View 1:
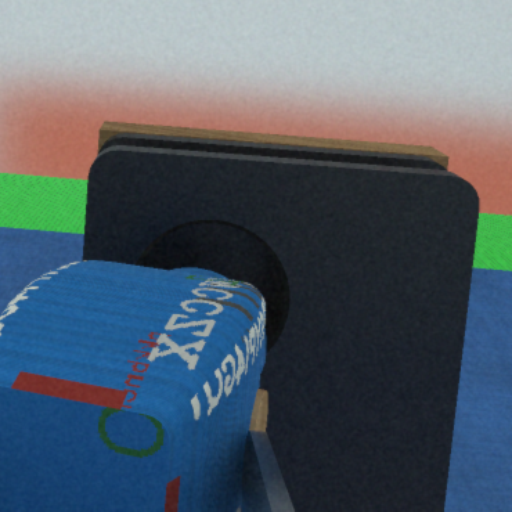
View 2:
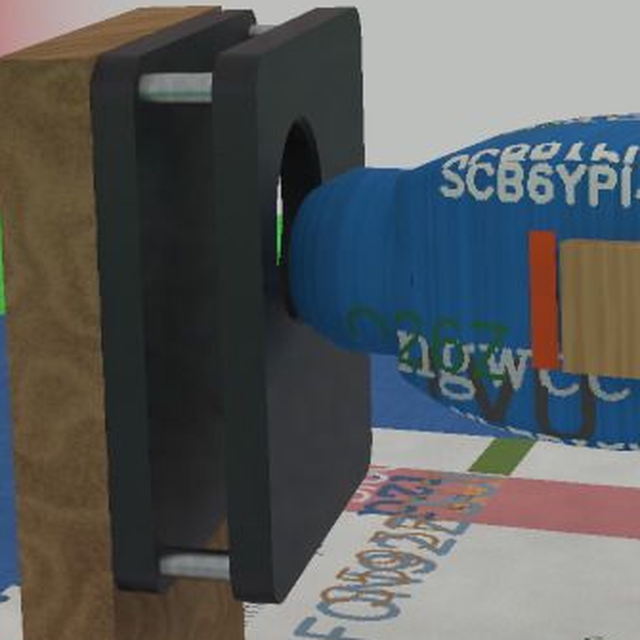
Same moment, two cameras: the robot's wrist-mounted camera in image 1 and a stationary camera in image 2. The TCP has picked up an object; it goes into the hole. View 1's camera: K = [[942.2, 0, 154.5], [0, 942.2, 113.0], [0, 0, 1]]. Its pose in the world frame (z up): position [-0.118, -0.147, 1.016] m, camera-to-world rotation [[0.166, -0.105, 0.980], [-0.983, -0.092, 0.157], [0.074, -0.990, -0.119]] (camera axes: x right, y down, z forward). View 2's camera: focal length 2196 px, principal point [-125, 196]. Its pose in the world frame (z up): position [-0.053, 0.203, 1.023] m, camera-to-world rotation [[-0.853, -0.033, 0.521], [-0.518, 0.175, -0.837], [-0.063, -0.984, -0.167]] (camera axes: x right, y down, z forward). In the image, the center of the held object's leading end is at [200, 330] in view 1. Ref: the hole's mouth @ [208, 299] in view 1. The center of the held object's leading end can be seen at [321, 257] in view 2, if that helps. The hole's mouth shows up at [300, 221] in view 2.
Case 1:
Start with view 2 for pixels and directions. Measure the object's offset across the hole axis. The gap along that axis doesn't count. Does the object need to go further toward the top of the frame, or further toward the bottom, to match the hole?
Further toward the top

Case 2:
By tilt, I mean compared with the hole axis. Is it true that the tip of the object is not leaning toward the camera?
Yes

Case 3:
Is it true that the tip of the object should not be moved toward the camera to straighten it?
No

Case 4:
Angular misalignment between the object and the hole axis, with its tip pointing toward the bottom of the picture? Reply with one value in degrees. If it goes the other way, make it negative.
-2.2

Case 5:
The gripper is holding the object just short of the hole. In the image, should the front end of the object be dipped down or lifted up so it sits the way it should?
down

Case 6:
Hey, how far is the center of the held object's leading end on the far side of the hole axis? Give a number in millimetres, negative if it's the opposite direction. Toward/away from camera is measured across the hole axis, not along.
-0.1
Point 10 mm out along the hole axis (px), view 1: [210, 314]
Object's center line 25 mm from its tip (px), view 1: [169, 372]
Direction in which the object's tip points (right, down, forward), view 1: [0.27, -0.08, 0.96]
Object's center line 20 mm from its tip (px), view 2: [438, 264]
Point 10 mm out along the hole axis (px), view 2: [362, 221]
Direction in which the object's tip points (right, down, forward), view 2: [-0.79, -0.04, 0.61]
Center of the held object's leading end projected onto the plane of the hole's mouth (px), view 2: [300, 256]
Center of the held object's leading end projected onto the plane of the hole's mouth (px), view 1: [200, 324]

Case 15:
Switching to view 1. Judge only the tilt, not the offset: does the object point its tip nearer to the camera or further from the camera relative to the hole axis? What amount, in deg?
2.9° further

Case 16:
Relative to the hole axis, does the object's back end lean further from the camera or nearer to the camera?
Nearer
